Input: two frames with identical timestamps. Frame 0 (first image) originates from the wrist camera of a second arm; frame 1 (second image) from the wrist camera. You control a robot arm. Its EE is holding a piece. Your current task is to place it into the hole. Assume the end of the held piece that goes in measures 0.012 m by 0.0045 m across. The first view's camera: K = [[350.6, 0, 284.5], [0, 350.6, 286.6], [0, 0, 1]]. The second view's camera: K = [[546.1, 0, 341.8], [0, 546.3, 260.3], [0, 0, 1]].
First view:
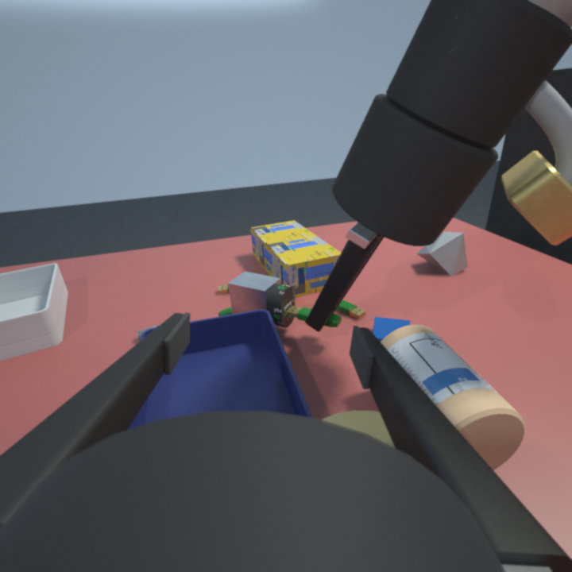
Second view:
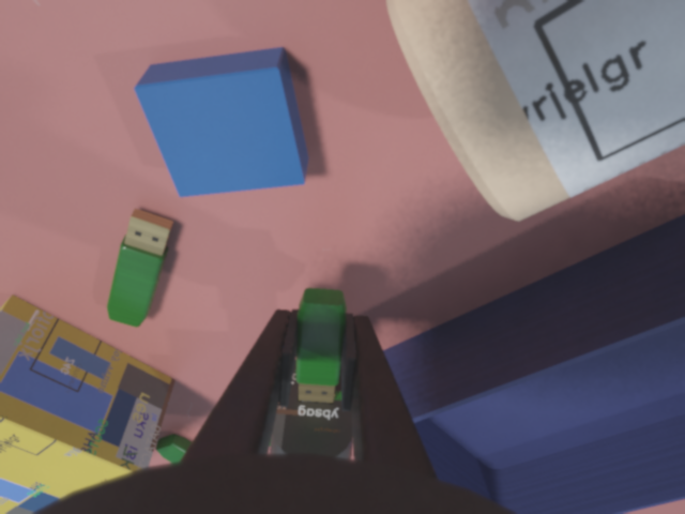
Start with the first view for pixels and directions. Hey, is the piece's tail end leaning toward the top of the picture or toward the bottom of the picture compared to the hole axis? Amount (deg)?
0°
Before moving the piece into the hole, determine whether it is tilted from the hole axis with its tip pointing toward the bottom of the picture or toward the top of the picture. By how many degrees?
0°
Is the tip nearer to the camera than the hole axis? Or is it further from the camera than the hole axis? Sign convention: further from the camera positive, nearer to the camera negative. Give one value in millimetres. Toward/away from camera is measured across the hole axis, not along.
0.0
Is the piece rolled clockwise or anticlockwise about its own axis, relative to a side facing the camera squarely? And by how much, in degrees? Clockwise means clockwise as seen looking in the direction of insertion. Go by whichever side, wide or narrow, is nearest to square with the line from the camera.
Hard to tell from this view: somewhere between 2° anticlockwise and 39° anticlockwise. A closer look or another angle would help.
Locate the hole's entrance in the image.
(288, 310)
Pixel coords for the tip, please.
(289, 310)
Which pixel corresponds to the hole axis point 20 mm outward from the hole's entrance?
(307, 314)
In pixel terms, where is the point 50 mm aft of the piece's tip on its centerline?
(339, 321)
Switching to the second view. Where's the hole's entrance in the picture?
(316, 396)
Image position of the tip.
(316, 396)
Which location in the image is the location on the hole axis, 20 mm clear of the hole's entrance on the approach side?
(319, 361)
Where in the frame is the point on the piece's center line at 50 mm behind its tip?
(323, 296)
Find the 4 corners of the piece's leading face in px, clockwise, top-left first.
(299, 389), (333, 392), (333, 403), (298, 400)
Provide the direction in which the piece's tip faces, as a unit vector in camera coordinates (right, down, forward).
[-0.07, 0.73, 0.68]
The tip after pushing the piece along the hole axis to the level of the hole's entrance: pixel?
(316, 396)
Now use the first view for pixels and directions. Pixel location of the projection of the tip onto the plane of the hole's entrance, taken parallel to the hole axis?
(288, 310)
